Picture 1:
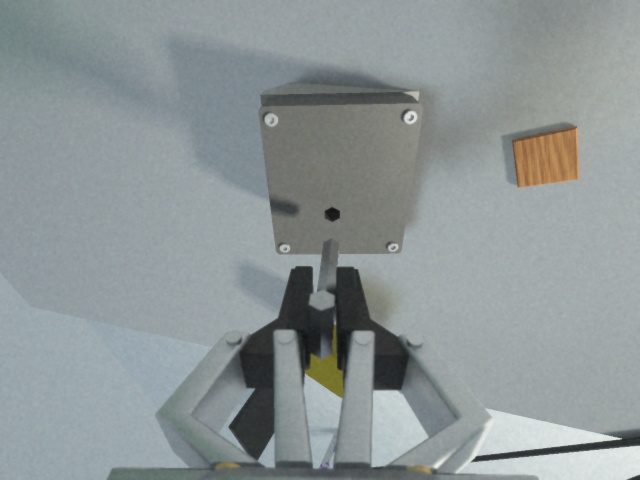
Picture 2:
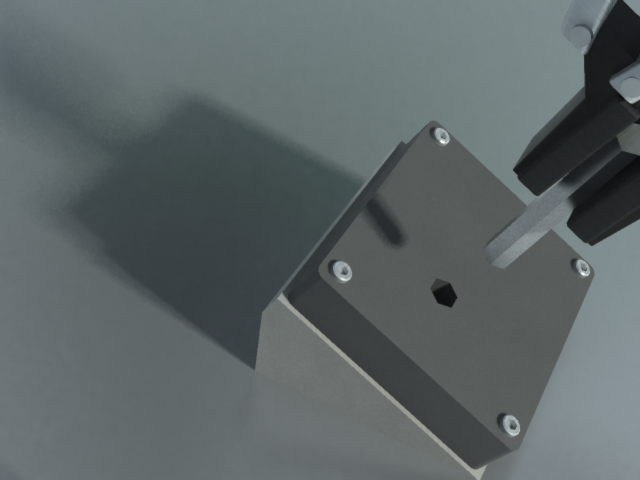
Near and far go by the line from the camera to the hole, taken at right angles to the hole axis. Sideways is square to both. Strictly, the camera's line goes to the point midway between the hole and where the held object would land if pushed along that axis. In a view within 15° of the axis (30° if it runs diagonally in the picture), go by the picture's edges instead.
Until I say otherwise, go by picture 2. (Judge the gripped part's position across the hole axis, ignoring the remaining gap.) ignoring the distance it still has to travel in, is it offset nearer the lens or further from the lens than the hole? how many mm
nearer the lens, 2.5 mm
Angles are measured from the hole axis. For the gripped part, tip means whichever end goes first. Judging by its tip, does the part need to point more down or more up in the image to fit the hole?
up
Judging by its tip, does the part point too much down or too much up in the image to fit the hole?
down
